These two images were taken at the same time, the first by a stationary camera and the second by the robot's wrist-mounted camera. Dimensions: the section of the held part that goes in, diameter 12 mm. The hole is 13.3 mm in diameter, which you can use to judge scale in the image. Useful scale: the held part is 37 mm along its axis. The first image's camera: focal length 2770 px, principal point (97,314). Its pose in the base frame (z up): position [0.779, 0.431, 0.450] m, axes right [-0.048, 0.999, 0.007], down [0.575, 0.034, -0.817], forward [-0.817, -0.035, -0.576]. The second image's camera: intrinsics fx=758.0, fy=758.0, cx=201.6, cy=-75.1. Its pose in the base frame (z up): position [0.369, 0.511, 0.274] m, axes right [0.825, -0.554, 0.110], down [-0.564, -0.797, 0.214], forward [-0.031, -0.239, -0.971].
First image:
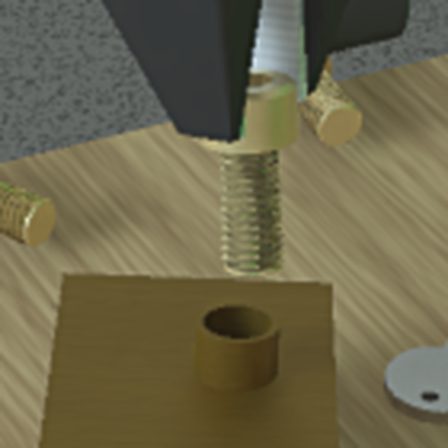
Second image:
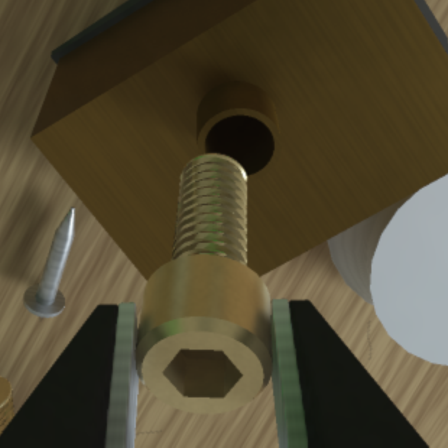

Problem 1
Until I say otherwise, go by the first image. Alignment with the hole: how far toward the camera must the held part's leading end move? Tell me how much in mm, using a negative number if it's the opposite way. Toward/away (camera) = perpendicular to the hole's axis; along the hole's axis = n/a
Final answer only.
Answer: 4.4
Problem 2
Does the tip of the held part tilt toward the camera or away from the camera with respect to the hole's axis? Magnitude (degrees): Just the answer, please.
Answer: 7° toward
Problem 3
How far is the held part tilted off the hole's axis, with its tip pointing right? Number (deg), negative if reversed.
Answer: 4
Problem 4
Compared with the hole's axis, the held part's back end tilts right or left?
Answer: Left
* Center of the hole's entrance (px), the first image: (237,322)
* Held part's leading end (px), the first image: (253,267)
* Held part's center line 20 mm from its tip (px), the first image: (250,166)
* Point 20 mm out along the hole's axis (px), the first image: (241,228)
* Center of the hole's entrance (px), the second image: (239,146)
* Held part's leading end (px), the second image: (214,177)
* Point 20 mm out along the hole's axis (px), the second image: (246,214)
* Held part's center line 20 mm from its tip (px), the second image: (208,270)
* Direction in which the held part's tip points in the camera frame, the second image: [0.06, -0.40, 0.91]
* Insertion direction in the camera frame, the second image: [-0.01, -0.28, 0.96]
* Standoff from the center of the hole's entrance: 9.7 mm
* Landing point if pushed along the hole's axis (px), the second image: (212,147)
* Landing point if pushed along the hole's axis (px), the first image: (251,311)
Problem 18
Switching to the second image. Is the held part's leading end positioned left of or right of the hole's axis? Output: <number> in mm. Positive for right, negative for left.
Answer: -5.1
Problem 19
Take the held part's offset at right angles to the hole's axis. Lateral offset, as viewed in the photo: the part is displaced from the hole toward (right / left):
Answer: Left
